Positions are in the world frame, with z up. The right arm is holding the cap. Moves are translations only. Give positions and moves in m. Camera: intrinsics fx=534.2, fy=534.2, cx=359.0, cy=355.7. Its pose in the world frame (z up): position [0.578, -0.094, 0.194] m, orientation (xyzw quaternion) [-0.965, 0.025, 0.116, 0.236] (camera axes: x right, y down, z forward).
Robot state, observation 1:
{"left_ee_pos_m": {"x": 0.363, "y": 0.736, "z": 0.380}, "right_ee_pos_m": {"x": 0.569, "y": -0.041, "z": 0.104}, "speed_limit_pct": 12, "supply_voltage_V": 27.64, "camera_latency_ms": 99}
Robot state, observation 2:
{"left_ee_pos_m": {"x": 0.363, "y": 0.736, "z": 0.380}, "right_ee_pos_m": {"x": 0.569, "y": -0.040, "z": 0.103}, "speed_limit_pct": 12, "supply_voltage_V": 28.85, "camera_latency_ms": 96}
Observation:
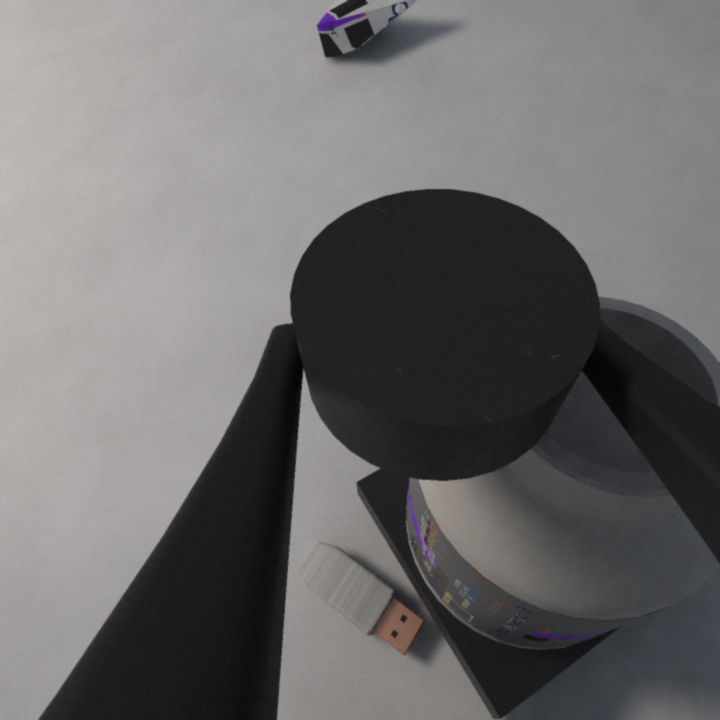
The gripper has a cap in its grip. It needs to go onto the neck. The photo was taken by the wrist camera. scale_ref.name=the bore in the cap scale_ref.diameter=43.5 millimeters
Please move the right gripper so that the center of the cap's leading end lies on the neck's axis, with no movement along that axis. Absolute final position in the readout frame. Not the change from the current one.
{"x": 0.602, "y": -0.045, "z": 0.097}
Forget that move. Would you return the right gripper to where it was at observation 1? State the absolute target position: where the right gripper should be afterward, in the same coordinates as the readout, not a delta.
{"x": 0.569, "y": -0.041, "z": 0.104}
